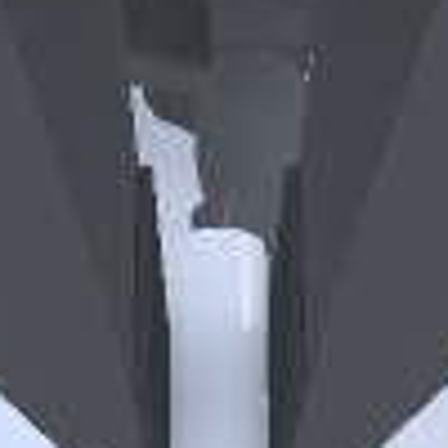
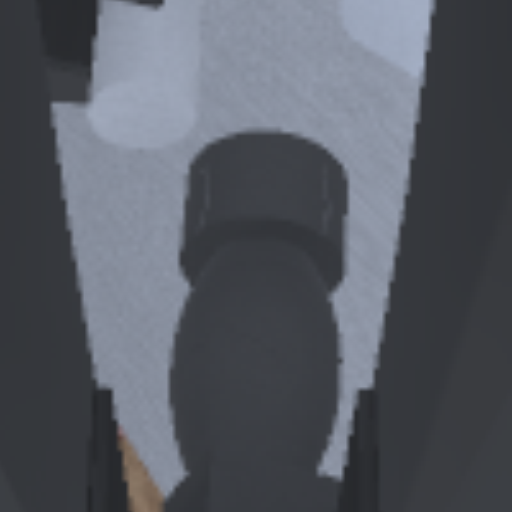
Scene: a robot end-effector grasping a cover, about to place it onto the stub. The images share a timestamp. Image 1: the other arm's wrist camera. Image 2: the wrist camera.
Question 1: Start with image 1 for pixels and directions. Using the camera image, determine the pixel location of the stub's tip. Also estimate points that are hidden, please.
(218, 250)
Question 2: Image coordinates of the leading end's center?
(251, 304)
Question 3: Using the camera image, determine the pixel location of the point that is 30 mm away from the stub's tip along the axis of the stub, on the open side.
(218, 21)
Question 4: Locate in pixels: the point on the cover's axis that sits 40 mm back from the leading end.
(258, 19)
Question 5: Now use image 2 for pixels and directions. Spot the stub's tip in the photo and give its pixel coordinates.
(142, 115)
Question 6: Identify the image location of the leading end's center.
(267, 178)
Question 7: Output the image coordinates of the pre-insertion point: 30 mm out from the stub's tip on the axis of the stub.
(123, 403)
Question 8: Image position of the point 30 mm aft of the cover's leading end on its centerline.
(250, 464)
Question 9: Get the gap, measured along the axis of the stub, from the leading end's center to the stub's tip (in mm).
0.4 mm
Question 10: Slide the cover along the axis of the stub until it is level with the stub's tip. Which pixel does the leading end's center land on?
(267, 175)
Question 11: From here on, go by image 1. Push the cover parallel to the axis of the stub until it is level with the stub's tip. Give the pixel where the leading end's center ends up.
(251, 308)
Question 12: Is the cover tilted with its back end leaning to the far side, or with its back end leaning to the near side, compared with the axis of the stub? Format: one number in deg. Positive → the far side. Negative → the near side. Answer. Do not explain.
-2
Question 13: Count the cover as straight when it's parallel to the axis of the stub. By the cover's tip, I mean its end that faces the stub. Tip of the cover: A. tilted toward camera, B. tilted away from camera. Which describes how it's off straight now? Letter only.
B
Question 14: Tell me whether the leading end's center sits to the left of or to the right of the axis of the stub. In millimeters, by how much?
right, 3.2 mm
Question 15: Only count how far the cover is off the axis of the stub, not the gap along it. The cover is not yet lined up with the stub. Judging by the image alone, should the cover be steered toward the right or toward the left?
Toward the left
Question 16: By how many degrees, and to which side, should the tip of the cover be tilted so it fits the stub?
2° to the right
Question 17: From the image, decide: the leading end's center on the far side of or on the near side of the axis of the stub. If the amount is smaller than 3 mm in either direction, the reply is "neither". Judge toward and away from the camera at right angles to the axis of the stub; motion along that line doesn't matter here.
far side
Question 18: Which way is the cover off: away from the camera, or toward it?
away
